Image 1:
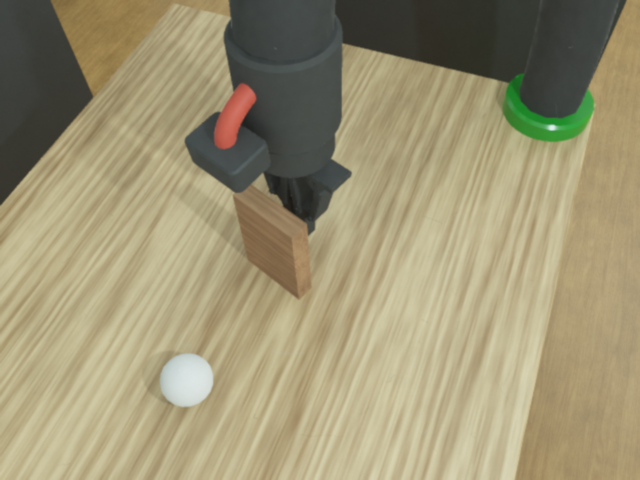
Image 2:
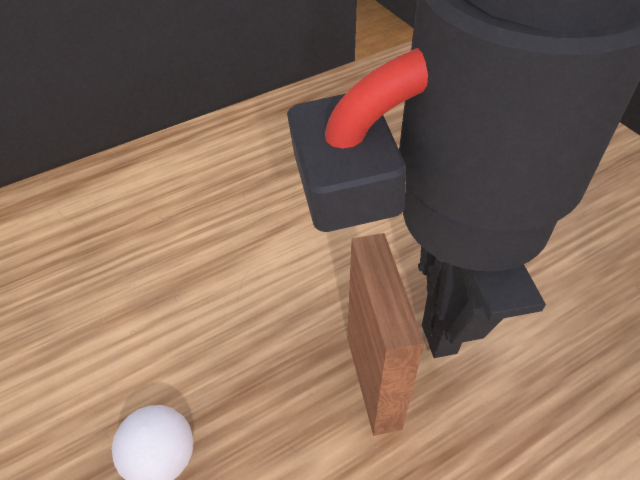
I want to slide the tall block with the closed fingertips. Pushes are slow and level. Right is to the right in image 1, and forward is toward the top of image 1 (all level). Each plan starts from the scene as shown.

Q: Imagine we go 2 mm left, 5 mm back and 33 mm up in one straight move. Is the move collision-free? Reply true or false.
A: true

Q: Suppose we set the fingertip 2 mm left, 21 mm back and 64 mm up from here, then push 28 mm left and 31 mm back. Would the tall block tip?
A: Yes

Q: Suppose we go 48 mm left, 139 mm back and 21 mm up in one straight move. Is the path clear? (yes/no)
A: no
